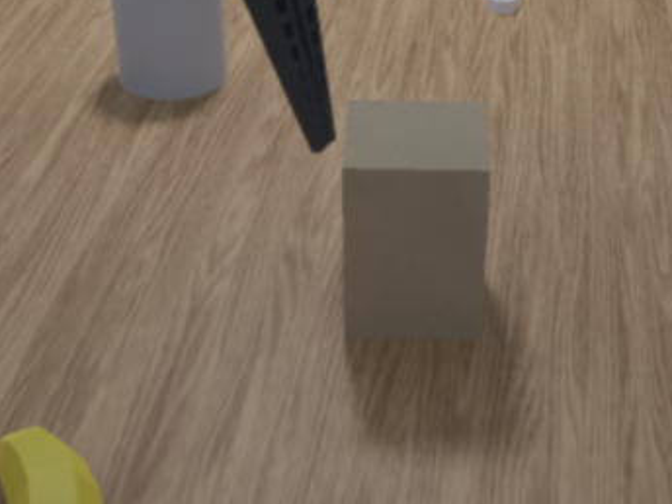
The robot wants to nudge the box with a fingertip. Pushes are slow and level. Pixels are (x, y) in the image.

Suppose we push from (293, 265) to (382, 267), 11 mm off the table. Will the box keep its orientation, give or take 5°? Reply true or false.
false
